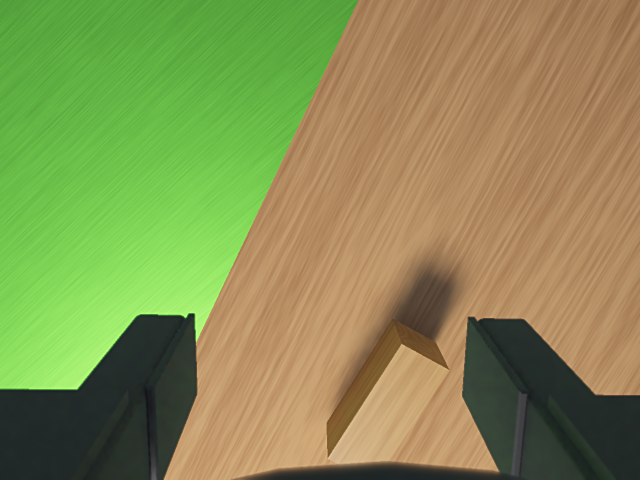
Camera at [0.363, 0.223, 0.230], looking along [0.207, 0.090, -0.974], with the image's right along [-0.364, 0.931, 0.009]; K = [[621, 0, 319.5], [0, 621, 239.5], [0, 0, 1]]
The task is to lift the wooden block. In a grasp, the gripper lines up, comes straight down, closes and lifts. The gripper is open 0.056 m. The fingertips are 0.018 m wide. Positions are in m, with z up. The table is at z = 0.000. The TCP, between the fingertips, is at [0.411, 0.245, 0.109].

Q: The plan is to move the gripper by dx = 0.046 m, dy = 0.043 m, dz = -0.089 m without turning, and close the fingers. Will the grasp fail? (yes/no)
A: no

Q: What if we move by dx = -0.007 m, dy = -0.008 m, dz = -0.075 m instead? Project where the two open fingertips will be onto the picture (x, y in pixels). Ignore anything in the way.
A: [222, 233] and [395, 235]

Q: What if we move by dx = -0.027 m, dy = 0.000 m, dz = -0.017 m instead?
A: [248, 219] and [496, 223]
